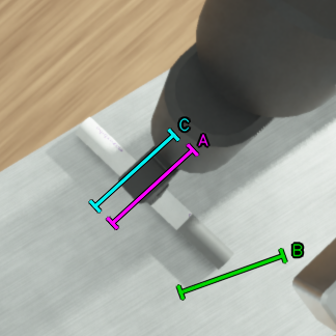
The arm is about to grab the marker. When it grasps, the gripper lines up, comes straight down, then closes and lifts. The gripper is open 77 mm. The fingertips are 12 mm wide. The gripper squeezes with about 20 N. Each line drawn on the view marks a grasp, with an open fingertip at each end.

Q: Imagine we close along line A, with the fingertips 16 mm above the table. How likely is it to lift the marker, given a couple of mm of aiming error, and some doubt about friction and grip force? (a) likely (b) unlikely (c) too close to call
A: b
